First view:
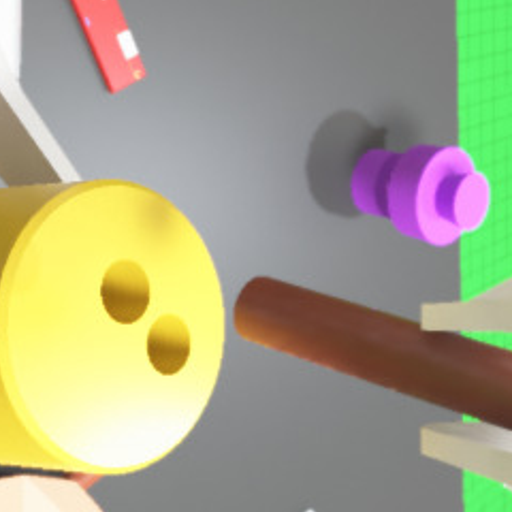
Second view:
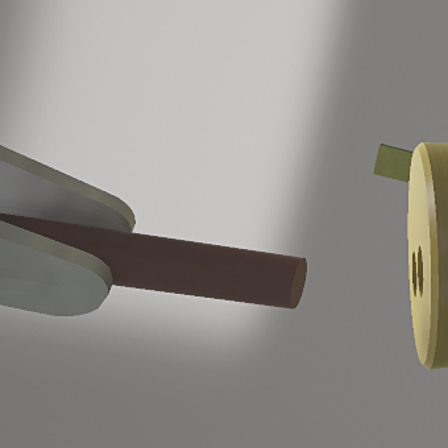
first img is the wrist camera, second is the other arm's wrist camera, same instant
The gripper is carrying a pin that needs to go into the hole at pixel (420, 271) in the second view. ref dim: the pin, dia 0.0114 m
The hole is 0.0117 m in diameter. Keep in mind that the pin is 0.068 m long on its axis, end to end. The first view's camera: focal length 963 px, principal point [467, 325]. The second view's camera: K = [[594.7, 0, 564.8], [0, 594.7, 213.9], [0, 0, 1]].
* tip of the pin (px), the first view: [257, 308]
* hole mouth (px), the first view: [126, 291]
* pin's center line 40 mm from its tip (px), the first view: [454, 372]
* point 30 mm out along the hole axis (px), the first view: [261, 289]
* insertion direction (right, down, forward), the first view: [-0.90, 0.00, 0.45]
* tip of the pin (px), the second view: [299, 283]
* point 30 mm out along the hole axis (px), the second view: [273, 279]
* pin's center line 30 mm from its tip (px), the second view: [149, 262]
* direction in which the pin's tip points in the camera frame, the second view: [0.97, 0.17, 0.18]
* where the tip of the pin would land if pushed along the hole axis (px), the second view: [418, 276]
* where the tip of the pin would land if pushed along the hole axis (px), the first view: [145, 308]
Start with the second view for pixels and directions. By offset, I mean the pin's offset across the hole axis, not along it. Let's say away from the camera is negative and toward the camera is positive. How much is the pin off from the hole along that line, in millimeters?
-5.3 mm
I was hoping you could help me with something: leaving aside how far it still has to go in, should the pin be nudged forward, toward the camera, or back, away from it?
forward
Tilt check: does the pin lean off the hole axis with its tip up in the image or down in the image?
down
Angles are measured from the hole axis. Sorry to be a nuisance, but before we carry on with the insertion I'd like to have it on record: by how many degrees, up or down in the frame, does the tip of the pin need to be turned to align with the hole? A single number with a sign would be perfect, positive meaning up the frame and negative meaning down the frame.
+12°
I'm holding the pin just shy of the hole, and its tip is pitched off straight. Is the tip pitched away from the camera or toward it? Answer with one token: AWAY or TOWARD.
TOWARD
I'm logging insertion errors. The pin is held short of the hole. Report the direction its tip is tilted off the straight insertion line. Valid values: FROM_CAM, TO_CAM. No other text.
TO_CAM
